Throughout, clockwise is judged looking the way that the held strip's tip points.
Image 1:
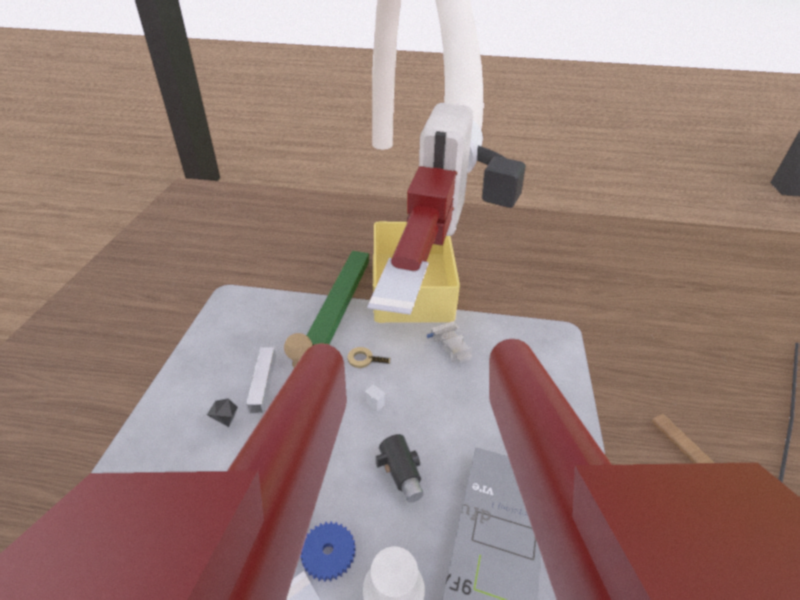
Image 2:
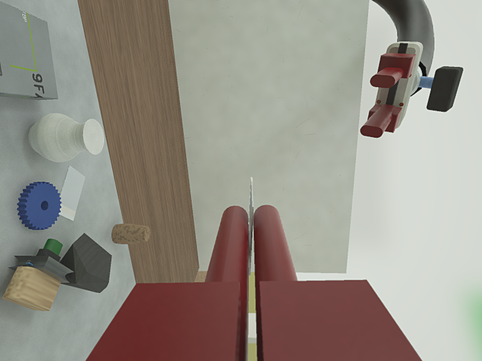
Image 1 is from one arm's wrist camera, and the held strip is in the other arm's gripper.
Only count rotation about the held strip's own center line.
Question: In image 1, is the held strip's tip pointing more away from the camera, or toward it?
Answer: Toward

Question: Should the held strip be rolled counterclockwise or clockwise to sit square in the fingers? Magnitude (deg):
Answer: Counterclockwise, 4°

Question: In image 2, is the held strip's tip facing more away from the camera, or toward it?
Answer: Away
